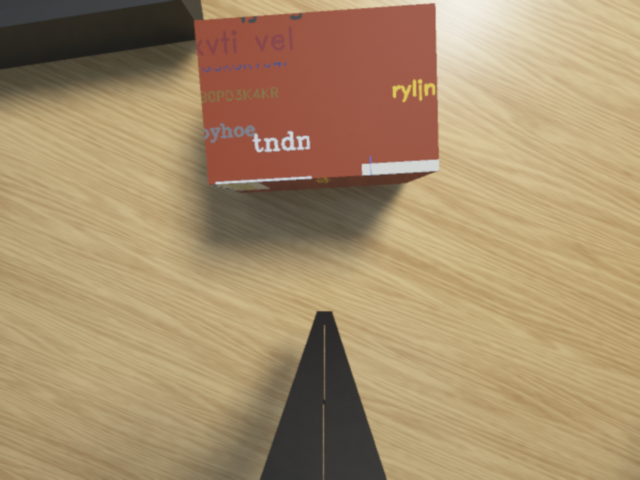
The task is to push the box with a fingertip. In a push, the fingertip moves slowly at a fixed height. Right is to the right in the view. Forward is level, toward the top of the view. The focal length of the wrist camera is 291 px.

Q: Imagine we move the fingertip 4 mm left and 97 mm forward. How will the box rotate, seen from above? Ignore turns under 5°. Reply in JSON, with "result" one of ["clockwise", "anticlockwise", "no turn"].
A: {"result": "no turn"}

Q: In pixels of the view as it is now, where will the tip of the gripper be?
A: (316, 133)
